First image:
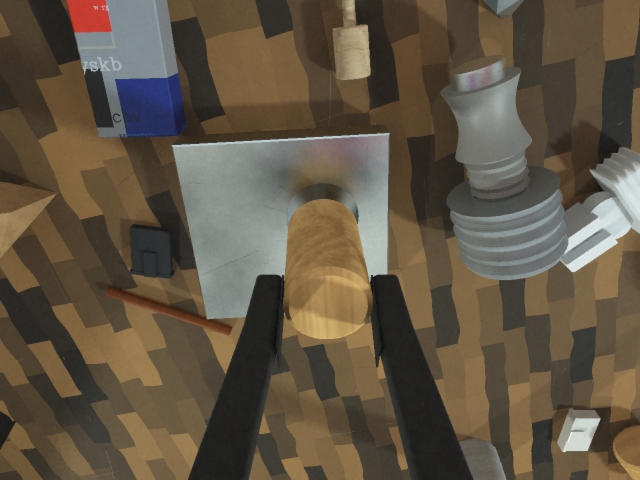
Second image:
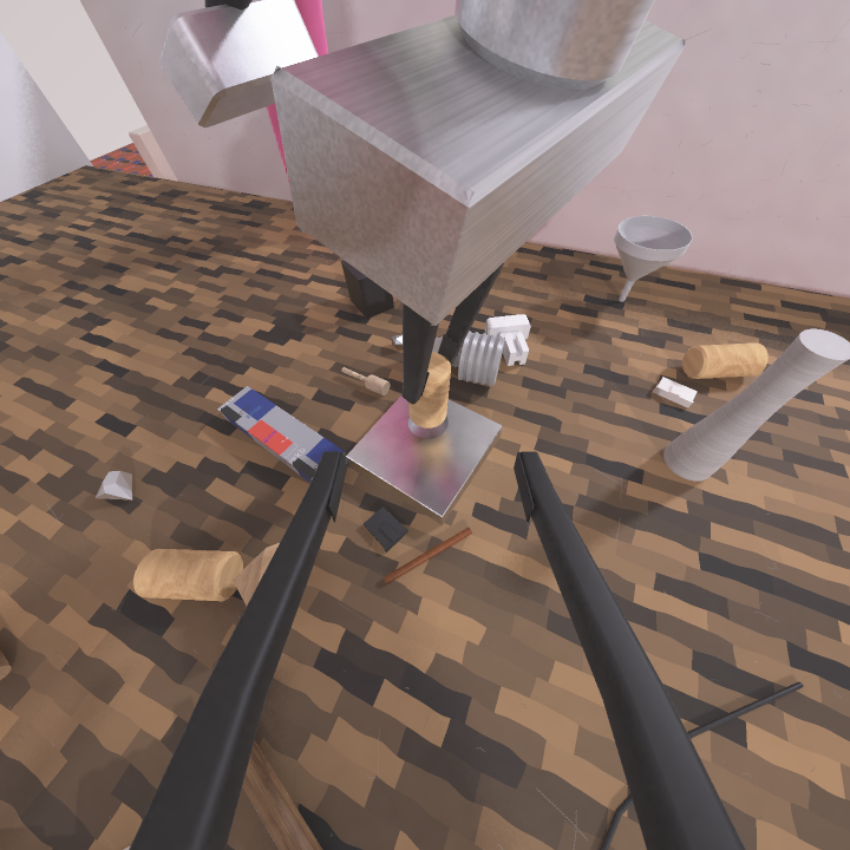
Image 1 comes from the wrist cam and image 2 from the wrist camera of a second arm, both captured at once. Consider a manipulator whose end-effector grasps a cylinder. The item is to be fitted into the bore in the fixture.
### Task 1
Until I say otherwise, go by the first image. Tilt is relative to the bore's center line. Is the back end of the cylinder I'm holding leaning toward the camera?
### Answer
No.
